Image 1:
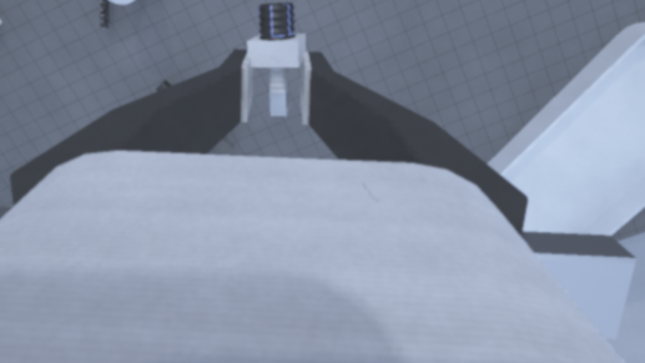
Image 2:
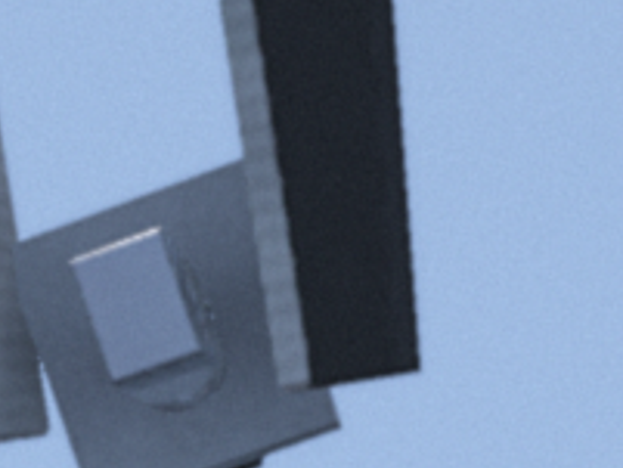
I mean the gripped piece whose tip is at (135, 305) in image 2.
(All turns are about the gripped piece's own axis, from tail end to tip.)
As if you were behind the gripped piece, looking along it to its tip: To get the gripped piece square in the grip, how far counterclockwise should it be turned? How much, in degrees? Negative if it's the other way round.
+10.5
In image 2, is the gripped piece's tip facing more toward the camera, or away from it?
toward
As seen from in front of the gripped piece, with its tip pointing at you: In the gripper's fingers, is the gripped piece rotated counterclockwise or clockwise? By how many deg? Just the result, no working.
counterclockwise, 10.5°
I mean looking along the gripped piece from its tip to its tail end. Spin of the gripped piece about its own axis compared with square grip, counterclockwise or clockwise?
counterclockwise
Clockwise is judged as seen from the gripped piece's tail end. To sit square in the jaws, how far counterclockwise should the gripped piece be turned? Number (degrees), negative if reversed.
+10.5
